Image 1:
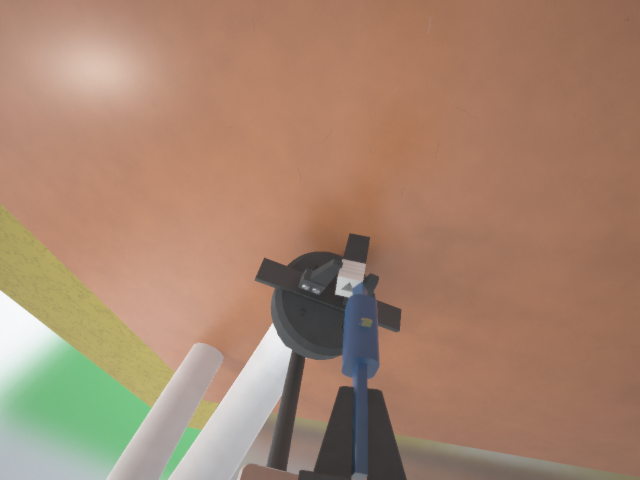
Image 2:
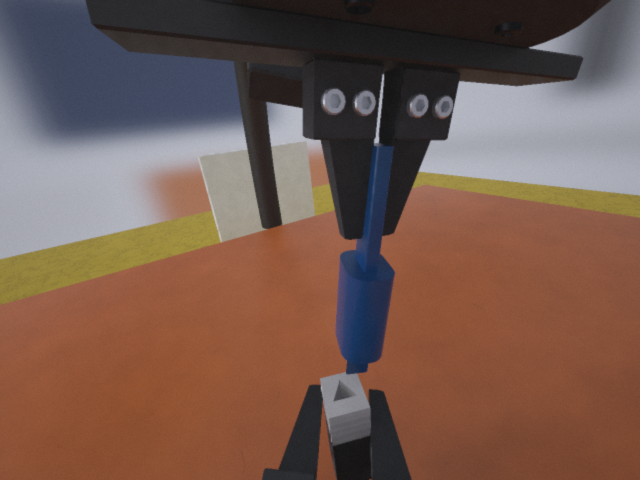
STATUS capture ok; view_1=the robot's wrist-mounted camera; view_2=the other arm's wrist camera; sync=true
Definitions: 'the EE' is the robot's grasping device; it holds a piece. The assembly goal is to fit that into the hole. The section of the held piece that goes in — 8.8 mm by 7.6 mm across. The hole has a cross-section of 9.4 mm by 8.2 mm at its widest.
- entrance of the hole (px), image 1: [348, 288]
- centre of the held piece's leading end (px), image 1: [360, 286]
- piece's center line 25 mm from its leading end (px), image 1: [360, 322]
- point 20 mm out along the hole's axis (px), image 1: [342, 314]
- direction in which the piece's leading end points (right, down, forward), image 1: [0.12, -0.64, 0.76]
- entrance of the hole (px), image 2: [343, 392]
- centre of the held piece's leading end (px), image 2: [354, 368]
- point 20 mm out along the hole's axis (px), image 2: [339, 353]
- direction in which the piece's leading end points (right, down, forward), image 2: [-0.02, 0.91, 0.40]
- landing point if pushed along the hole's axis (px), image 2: [355, 373]
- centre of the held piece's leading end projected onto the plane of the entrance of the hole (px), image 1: [361, 283]
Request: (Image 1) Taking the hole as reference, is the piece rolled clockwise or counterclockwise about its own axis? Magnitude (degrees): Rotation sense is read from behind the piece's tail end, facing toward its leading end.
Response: 3 deg clockwise
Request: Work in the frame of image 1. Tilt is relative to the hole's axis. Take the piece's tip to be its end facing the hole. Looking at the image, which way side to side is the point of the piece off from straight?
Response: Left
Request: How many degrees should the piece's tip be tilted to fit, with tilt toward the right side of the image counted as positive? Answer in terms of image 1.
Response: 7°
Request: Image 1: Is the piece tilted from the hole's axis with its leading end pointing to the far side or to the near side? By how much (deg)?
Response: 2 deg to the near side
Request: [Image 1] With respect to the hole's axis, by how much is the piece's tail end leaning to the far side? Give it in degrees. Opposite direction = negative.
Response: +2
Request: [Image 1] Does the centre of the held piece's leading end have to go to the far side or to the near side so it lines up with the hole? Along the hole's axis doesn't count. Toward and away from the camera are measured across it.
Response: far side
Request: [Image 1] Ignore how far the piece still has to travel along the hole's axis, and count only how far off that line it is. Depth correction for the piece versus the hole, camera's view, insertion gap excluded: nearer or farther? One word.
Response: farther
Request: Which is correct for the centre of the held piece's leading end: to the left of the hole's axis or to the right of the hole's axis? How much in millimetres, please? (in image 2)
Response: 5 mm right
